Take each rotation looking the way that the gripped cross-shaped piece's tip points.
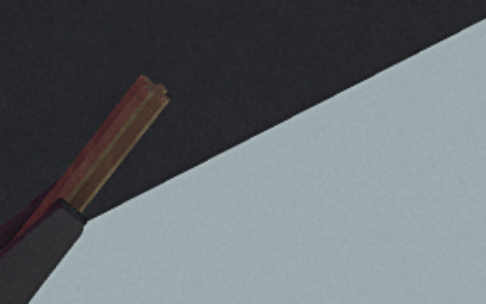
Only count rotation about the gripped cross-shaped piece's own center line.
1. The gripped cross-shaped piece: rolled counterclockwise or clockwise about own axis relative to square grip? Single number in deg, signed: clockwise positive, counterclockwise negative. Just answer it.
-31
